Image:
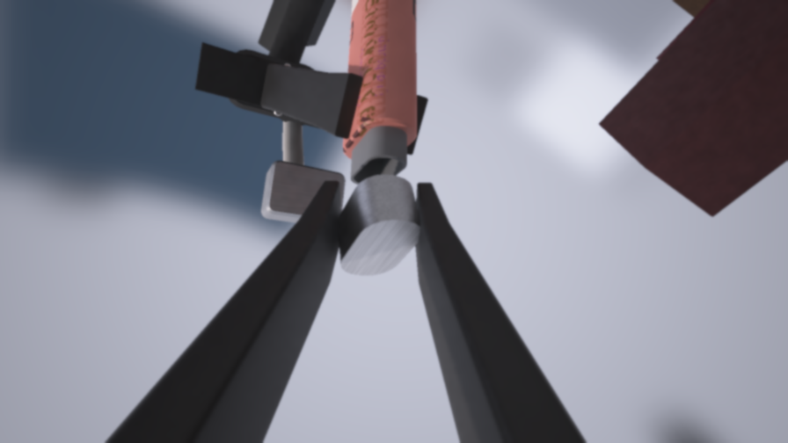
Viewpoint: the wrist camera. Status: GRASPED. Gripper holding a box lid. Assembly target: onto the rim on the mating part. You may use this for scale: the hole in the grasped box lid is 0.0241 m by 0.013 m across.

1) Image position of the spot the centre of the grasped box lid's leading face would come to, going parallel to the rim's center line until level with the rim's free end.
(375, 169)
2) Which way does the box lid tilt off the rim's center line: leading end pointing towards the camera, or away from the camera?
Away
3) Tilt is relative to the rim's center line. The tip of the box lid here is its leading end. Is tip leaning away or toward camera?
away
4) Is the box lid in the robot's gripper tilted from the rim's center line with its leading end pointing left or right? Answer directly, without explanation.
Left
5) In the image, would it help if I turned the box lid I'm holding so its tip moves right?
Yes
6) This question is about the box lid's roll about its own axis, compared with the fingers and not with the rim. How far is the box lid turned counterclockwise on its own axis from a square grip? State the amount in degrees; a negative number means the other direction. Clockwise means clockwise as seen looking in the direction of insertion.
-25.0
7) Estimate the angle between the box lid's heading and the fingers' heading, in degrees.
28.7
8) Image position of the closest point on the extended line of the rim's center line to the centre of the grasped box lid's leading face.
(376, 209)
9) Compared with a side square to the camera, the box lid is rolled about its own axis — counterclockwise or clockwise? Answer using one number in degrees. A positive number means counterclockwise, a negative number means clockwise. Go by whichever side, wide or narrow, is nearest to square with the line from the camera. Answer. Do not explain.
-28.2
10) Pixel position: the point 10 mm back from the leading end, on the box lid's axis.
(378, 237)
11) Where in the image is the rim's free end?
(377, 172)
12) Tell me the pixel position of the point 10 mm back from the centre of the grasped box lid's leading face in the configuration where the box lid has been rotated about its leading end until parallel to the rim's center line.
(372, 242)
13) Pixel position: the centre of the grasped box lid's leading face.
(373, 206)
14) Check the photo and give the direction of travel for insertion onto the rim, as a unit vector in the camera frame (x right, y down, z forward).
[0.01, -0.95, 0.32]
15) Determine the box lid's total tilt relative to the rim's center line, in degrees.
19.3
